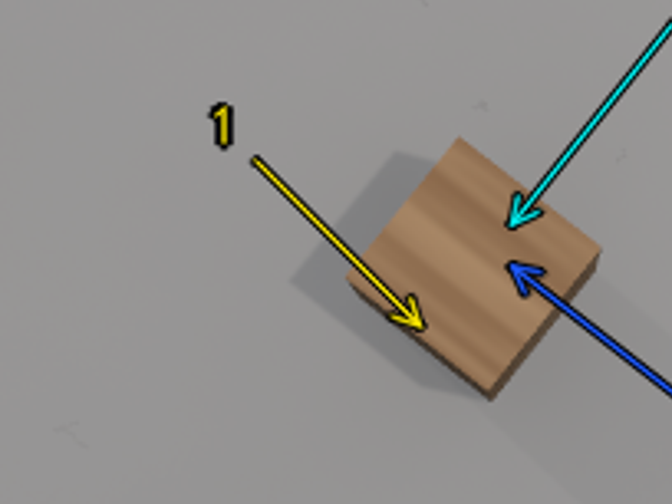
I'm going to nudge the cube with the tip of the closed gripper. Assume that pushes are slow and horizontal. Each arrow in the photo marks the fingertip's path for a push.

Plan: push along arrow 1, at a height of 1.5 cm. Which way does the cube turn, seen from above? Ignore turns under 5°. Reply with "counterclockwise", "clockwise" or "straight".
counterclockwise
